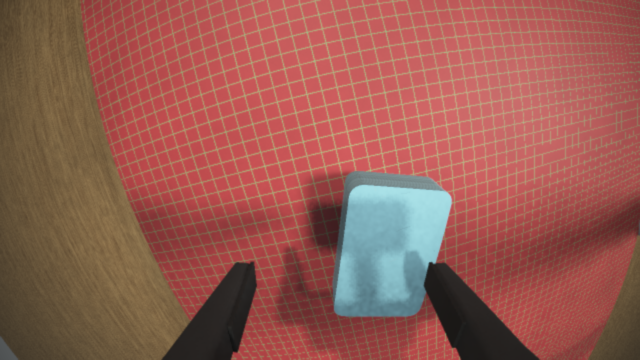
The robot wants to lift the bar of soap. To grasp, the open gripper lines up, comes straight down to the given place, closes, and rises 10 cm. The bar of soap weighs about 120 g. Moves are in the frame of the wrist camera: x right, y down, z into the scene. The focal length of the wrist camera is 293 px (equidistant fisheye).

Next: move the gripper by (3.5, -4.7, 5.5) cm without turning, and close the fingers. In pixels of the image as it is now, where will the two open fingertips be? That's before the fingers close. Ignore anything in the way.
(336, 161) and (448, 164)

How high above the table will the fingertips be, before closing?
1.1 cm

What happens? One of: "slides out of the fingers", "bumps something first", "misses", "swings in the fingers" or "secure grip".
misses

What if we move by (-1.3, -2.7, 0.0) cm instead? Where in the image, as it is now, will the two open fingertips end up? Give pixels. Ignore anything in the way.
(220, 205) and (397, 209)

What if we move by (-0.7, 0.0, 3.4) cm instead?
(256, 252) and (389, 254)
